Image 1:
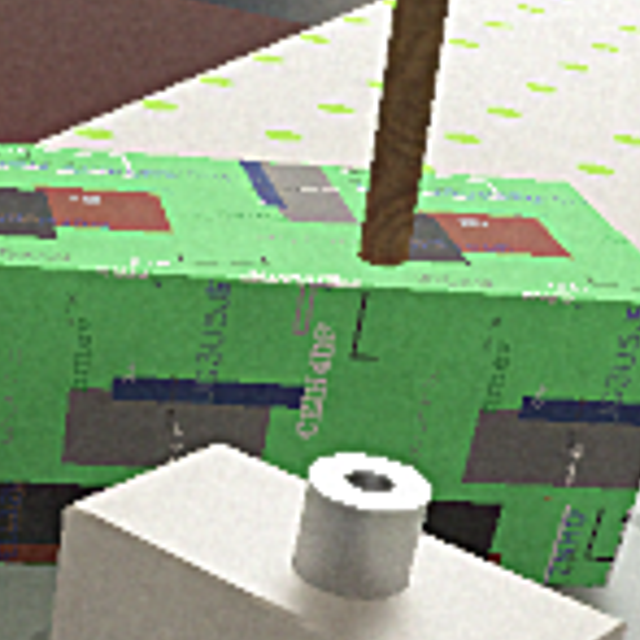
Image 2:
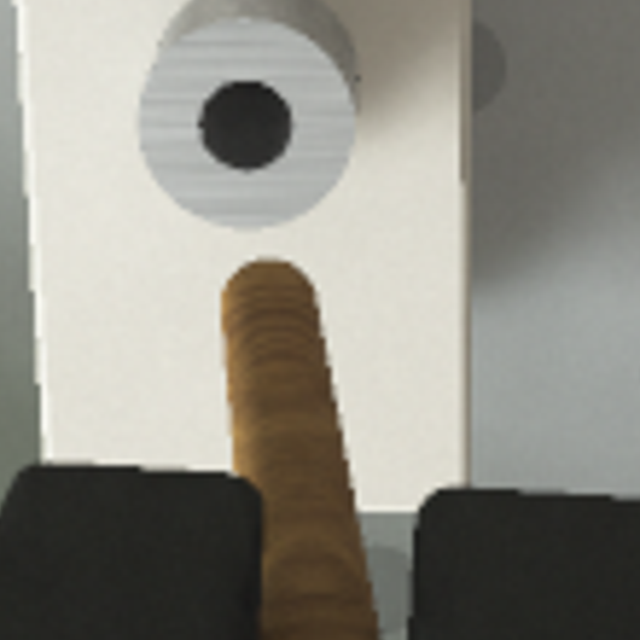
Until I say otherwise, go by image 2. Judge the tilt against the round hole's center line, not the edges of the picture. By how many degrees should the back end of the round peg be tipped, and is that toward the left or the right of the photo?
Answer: 6°, toward the left.
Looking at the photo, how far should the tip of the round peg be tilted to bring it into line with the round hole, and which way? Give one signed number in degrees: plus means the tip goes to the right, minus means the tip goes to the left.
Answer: 6°
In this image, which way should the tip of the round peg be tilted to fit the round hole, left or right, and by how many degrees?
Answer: Right, 6 degrees
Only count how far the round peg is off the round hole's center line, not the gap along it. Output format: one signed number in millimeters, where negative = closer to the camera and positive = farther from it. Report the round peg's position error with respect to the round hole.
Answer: 2.3
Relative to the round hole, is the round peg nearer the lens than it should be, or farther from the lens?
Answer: Farther
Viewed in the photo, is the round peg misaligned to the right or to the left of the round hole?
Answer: Right
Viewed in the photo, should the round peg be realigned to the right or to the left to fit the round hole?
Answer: Left
